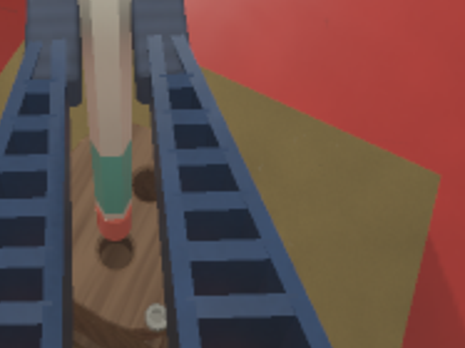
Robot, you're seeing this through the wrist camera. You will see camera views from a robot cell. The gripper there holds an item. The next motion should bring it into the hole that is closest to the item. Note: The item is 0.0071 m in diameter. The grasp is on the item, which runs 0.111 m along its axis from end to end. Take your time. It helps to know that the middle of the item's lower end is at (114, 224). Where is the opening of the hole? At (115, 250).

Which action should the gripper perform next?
It's lined up and straight, so guide it straight in.
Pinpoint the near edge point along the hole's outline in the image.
(116, 268)
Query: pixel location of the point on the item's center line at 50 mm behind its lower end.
(109, 106)
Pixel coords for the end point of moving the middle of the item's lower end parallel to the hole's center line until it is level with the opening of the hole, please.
(115, 250)
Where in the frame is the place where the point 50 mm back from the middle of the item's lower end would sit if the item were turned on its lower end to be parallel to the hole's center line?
(109, 105)
